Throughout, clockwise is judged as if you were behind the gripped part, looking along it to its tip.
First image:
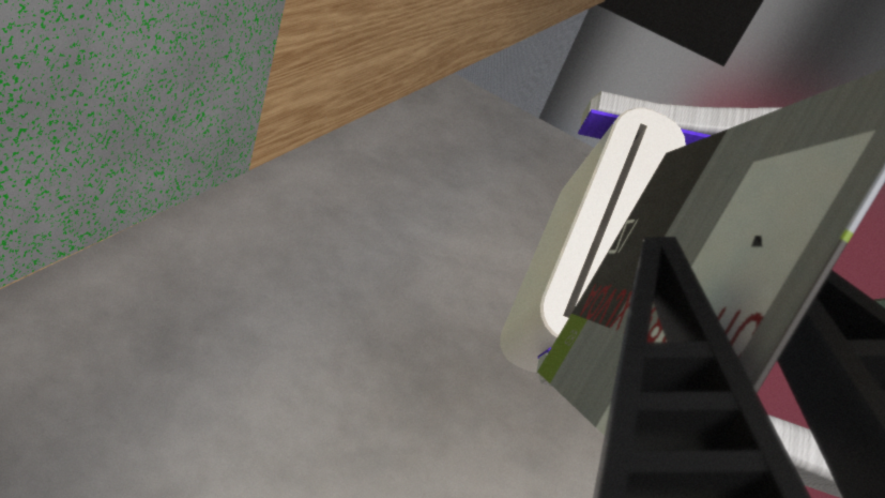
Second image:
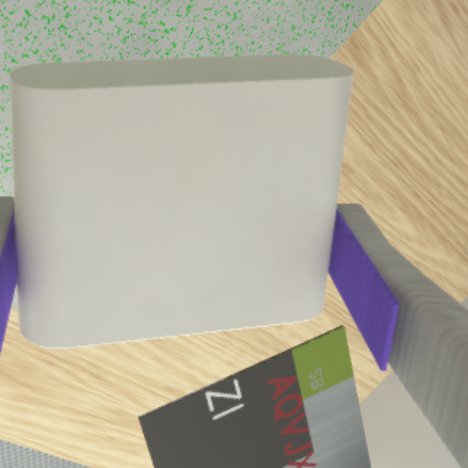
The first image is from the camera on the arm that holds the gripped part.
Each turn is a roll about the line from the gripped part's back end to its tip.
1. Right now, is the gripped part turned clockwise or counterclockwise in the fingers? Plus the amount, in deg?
30.5° clockwise

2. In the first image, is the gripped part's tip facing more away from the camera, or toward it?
away
